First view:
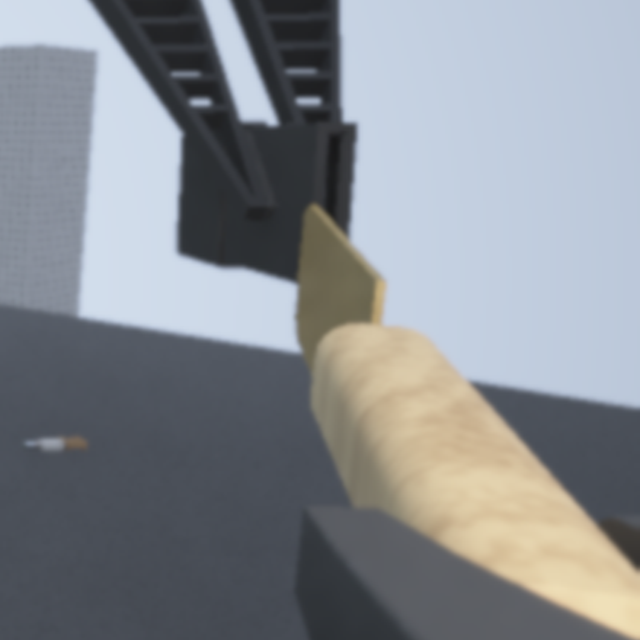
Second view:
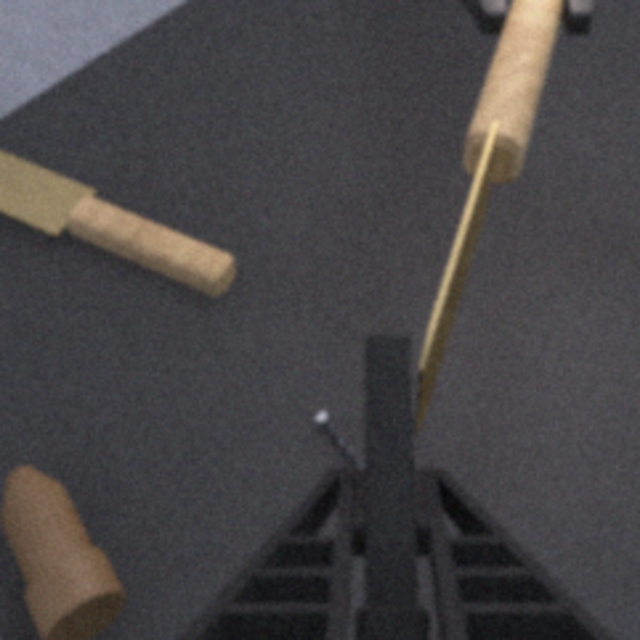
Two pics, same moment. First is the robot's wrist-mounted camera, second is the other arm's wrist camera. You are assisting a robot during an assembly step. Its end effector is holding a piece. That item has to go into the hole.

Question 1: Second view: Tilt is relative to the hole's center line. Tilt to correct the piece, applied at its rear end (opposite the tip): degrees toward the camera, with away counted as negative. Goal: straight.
6.9°
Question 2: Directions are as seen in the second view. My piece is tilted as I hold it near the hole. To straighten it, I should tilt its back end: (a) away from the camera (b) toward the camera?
b
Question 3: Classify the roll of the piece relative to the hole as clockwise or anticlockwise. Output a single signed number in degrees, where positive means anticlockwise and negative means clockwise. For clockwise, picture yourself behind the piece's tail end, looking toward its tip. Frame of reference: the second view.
0.0
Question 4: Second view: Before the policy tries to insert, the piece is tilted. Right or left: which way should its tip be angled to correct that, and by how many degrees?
Right, 16.3 degrees
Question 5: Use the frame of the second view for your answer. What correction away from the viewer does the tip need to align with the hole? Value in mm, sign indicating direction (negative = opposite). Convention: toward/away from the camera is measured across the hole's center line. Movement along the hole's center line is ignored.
-12
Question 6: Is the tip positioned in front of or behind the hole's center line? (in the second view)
Behind
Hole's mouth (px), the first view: (332, 206)
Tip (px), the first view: (301, 265)
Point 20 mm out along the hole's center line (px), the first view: (387, 213)
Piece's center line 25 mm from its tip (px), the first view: (320, 295)
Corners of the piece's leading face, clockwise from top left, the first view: (304, 213), (308, 213), (297, 316), (294, 315)
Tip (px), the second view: (418, 403)
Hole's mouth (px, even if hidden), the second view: (386, 384)
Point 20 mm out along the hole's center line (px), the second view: (385, 291)
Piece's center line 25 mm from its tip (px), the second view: (447, 305)
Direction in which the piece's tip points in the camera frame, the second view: [-0.28, 0.61, -0.74]
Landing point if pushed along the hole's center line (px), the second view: (418, 415)
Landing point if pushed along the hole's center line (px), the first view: (295, 264)
